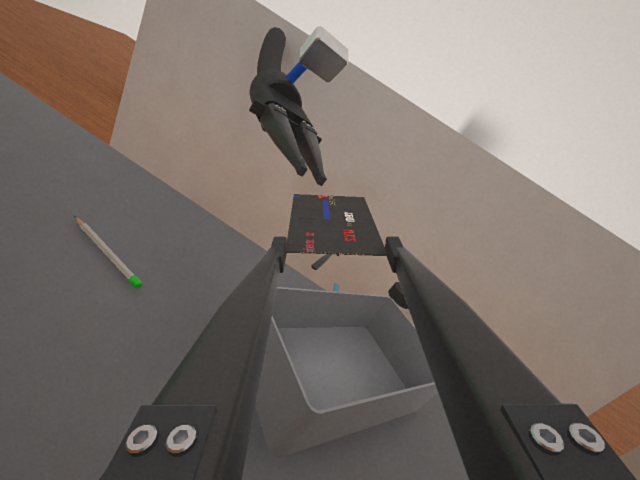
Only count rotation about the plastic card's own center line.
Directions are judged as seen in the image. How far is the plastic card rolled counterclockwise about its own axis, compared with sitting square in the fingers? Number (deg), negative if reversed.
-3.2

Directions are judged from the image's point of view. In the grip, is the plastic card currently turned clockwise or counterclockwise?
Clockwise

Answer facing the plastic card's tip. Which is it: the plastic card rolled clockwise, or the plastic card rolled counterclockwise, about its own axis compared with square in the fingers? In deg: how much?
3.2 degrees counterclockwise

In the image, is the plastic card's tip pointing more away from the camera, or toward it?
Away
